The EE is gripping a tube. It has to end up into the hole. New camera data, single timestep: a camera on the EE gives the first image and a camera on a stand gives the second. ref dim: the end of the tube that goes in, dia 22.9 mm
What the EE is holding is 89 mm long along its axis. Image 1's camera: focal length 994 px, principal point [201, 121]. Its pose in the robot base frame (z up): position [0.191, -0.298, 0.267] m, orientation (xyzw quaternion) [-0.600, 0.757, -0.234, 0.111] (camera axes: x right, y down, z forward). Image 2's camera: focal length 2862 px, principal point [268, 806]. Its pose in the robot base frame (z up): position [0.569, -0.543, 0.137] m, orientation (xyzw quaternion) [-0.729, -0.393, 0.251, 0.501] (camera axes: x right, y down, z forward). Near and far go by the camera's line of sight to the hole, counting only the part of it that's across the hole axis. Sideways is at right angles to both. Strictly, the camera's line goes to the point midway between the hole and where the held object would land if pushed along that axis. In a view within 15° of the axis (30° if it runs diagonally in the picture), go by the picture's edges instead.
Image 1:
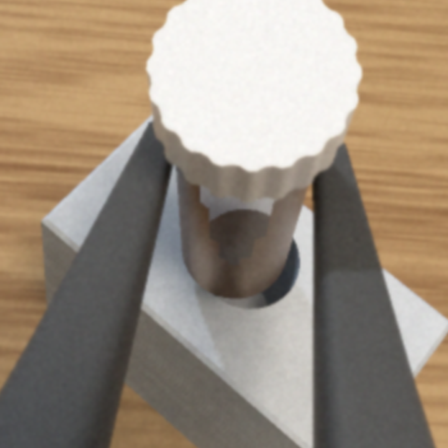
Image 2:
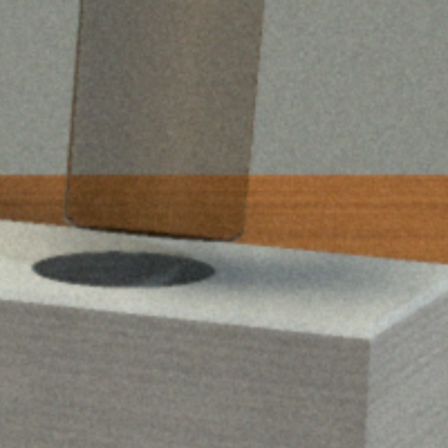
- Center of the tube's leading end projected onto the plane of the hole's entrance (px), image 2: [152, 268]
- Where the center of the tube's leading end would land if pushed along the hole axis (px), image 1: [231, 255]
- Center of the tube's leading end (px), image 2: [152, 234]
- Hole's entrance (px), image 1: [247, 257]
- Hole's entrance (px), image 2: [123, 269]
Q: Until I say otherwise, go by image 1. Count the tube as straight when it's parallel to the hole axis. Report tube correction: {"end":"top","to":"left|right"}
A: {"end":"top","to":"right"}
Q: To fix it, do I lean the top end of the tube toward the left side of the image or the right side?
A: Right side
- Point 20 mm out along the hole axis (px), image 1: [263, 221]
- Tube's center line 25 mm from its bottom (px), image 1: [238, 212]
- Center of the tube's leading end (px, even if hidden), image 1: [234, 247]
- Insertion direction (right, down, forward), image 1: [-0.11, 0.49, 0.87]
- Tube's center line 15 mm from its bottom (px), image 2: [162, 112]
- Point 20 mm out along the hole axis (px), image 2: [125, 109]
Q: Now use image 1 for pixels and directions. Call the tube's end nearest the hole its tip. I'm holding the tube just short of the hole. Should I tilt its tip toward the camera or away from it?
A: Toward the camera.
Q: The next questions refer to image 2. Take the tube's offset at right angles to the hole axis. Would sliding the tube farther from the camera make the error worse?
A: Yes
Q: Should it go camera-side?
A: Yes.
